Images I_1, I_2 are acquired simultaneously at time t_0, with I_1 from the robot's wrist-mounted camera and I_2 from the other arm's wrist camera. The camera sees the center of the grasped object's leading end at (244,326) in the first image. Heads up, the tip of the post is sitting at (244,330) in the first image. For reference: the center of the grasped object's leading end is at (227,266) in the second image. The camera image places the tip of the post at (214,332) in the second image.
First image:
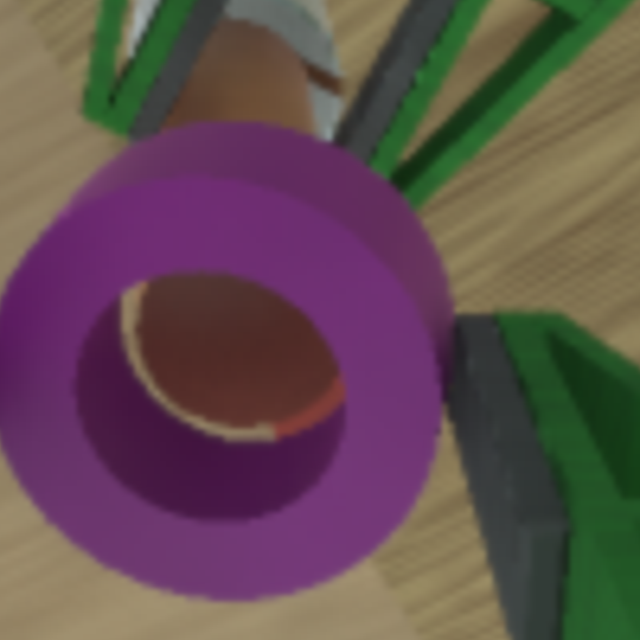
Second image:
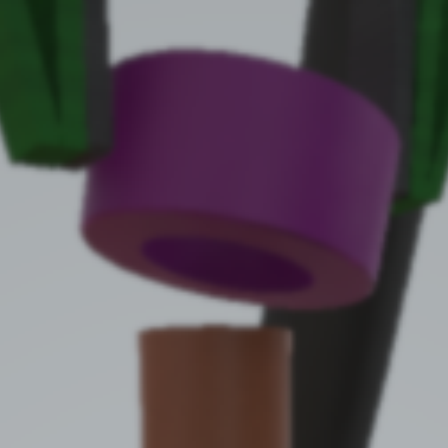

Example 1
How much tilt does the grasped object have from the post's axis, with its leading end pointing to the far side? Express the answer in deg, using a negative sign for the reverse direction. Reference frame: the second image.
-5
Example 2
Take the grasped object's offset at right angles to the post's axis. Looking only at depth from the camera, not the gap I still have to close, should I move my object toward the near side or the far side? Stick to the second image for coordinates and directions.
Toward the far side.
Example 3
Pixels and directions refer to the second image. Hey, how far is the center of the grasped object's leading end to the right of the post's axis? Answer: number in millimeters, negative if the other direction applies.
+1.2
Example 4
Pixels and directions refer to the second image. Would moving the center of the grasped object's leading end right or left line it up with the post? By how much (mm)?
Left, 1.2 mm
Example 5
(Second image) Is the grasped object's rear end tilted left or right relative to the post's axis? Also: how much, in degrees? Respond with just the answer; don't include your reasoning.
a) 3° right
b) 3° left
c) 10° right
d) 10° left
c
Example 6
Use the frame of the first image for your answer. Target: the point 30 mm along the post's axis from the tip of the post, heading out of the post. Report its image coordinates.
(254,569)
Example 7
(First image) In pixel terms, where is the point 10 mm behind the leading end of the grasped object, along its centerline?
(212,394)
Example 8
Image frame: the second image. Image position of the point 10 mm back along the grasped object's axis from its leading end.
(246,139)
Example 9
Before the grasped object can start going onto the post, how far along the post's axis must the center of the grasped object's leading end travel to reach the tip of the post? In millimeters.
5.0 mm
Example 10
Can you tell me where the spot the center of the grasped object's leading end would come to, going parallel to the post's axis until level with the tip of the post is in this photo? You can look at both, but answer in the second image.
(228,330)
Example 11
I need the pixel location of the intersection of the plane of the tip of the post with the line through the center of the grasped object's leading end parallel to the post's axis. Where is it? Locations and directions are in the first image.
(242,295)
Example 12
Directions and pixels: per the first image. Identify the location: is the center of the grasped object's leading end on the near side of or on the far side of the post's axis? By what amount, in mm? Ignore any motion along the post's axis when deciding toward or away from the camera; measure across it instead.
Near side, 2.4 mm
